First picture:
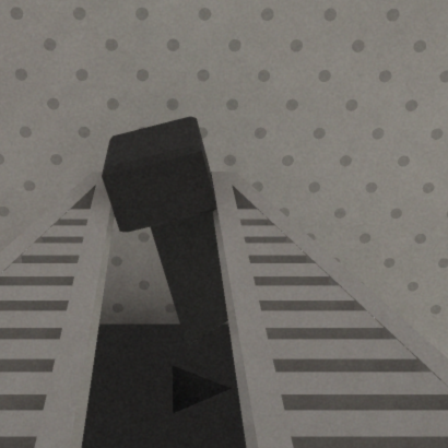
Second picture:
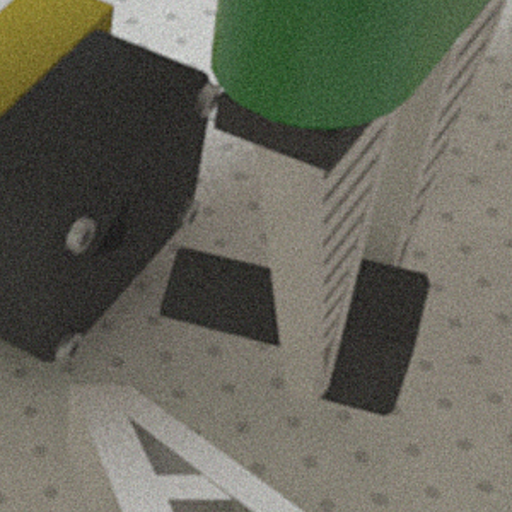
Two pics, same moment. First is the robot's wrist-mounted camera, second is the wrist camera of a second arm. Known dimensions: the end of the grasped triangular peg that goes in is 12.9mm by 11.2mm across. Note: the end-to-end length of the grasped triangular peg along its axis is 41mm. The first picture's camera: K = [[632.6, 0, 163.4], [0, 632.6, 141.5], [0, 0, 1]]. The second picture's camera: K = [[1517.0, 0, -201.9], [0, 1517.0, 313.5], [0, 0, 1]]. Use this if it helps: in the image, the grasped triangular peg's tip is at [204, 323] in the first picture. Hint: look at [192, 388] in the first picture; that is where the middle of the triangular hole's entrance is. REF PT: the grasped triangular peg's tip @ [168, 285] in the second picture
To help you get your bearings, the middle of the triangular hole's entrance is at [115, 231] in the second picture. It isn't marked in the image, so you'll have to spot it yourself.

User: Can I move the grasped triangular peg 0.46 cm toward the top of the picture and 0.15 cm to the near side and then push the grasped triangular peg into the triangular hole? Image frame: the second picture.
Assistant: Not yet. Tilt the grasped triangular peg's tail end 11.7° toward the bottom of the picture and 9.5° to the near side, pivoting on its tip. Then make that move, and guide it straight in.
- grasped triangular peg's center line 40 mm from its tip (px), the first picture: [151, 143]
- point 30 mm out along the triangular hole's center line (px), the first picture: [194, 256]
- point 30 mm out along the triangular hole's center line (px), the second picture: [271, 305]
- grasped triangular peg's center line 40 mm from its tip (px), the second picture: [408, 346]
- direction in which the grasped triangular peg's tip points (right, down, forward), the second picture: [-0.91, -0.26, 0.33]
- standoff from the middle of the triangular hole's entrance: 1.25 cm
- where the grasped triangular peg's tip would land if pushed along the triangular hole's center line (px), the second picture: [106, 255]
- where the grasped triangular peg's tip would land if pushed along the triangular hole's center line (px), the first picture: [203, 374]

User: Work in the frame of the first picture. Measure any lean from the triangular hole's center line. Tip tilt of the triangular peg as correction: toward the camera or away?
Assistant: As correction, the tip should be tilted 1.9° toward the camera.

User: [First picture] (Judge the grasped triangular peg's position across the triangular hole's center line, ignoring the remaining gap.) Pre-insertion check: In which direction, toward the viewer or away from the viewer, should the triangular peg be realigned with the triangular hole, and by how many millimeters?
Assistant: Toward the viewer, 4.3 mm

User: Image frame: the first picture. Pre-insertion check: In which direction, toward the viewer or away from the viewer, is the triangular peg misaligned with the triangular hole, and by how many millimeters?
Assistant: Away from the viewer, 4.3 mm
